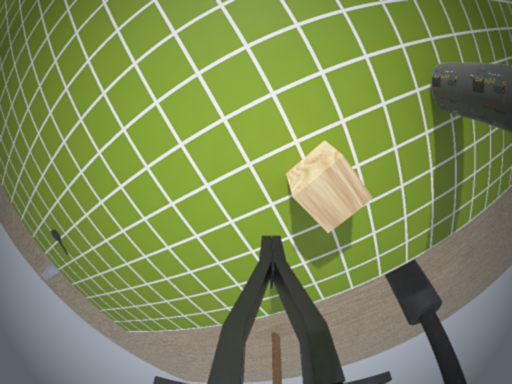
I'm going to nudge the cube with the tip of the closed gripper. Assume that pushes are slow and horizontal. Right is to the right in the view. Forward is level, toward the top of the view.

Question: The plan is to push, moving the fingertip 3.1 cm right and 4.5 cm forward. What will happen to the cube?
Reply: It slides, and turns clockwise by about 20° (seen from above).

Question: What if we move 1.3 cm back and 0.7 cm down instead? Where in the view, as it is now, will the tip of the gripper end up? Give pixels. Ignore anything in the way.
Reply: (269, 251)
